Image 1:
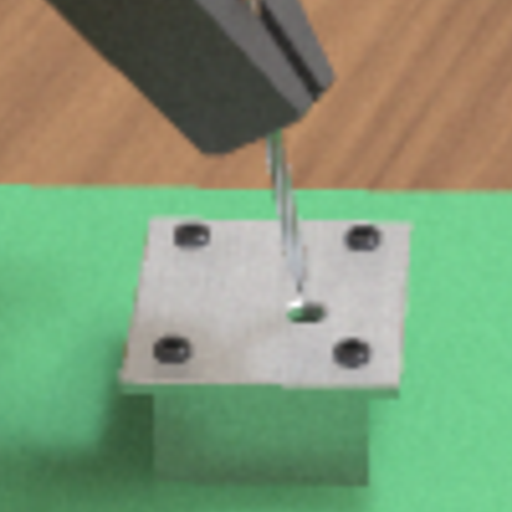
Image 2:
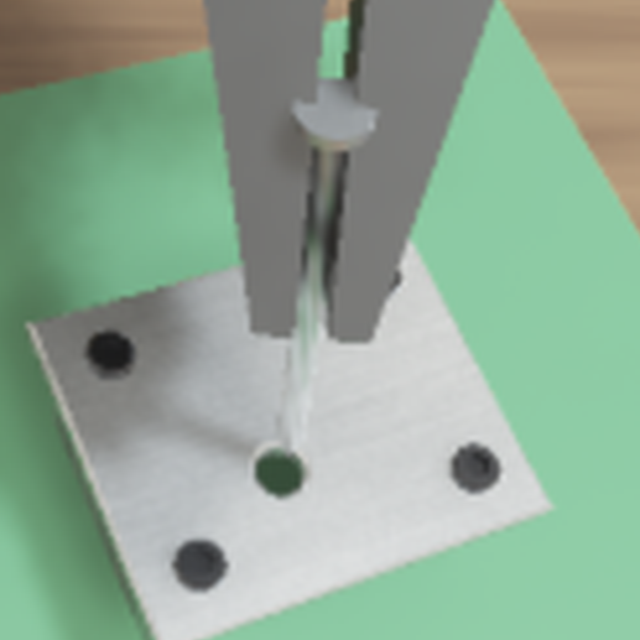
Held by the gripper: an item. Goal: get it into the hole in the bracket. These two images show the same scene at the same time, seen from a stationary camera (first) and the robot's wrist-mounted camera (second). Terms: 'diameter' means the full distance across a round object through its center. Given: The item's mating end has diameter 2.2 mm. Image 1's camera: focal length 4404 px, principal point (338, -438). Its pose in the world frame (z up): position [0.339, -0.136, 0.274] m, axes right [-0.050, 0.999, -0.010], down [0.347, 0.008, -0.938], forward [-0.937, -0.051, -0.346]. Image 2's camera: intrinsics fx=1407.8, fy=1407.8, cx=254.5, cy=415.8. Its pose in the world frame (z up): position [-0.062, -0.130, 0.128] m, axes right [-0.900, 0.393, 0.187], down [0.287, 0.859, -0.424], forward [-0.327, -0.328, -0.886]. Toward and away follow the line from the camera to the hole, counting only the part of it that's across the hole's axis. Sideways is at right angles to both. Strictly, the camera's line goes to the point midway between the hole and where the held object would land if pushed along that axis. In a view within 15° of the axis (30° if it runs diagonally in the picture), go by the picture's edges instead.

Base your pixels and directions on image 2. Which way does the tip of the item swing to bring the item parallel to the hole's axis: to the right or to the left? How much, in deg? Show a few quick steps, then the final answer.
Tip at (287, 455)
30 mm back along its center line: (318, 234)
If it were straight, that would be at (383, 270)
The difference has a component of 75.1 px to the left
At about 15.3 px/mm, that's 75.1 / 15.3 = 4.9 mm
Its tail end leans asin(4.9 / 30) = 9° that way, so its tip points to the right
=> Left, 9°
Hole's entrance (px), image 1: (306, 311)
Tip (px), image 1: (302, 295)
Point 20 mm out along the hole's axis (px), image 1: (304, 155)
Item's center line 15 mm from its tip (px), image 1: (282, 186)
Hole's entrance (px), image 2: (280, 469)
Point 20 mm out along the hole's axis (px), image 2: (337, 361)
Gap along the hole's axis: 1.8 mm
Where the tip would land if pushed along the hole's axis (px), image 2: (283, 463)
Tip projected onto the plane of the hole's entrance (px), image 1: (302, 309)
